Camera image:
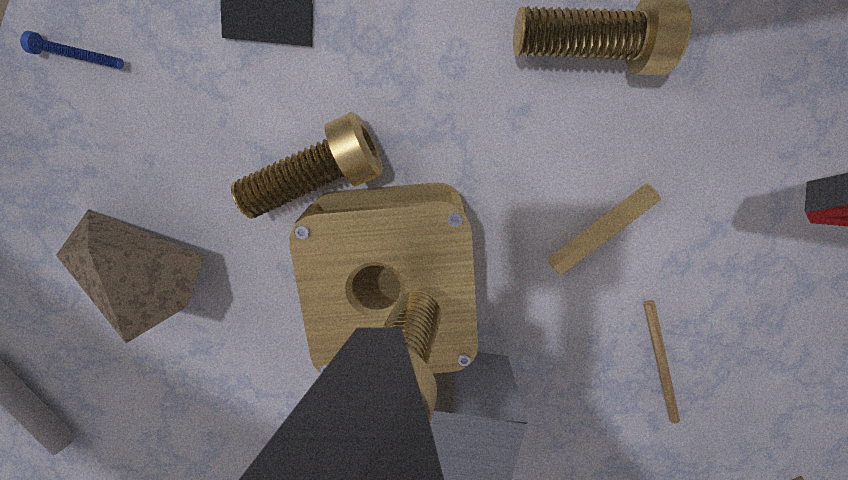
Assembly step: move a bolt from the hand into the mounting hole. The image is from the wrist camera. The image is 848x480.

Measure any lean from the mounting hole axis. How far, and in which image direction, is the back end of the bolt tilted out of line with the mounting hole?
10° to the left
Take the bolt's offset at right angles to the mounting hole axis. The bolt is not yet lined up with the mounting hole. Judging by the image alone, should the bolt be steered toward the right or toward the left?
Toward the left
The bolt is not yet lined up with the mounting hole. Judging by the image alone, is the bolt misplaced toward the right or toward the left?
Toward the right
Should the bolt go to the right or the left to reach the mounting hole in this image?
The left
